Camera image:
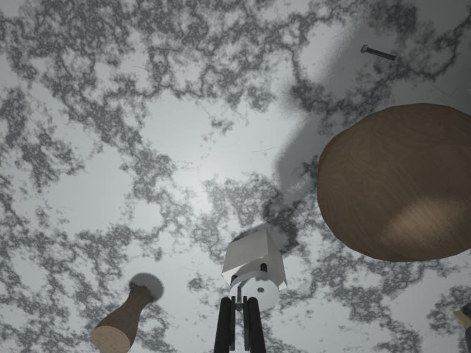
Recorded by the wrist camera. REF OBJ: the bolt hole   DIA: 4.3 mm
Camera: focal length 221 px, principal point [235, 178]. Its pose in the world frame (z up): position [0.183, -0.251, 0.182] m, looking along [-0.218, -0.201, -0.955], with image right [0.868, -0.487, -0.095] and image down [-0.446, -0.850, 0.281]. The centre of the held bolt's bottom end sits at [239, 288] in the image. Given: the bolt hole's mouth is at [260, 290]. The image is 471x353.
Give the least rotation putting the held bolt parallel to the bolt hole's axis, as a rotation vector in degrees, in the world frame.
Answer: [12, -12, 0]
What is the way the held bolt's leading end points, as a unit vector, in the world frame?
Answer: [-0.21, -0.21, -0.96]
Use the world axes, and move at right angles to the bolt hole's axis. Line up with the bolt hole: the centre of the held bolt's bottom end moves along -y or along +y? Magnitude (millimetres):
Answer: 8.1 mm -y
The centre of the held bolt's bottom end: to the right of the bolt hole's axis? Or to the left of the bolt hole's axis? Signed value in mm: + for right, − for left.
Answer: -15.1
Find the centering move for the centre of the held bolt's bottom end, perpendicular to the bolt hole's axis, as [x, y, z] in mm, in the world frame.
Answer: [12.7, -8.1, 0.0]
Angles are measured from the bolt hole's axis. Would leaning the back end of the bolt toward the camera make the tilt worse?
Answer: Yes
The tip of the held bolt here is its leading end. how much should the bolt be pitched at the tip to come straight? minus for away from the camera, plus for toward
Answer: +16.6°
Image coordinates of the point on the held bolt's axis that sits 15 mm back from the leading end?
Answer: [239, 300]
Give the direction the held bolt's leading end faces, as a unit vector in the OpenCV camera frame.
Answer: [0.01, 0.00, 1.00]
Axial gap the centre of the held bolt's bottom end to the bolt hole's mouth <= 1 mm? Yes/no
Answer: Yes
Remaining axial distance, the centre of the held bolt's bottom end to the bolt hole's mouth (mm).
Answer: 0.5 mm
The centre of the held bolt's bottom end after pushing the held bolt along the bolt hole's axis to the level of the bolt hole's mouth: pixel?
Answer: [239, 287]
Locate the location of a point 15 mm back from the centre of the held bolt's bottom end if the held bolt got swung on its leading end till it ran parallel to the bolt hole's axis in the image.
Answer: [237, 306]
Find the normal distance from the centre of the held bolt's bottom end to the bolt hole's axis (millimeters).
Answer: 15.1
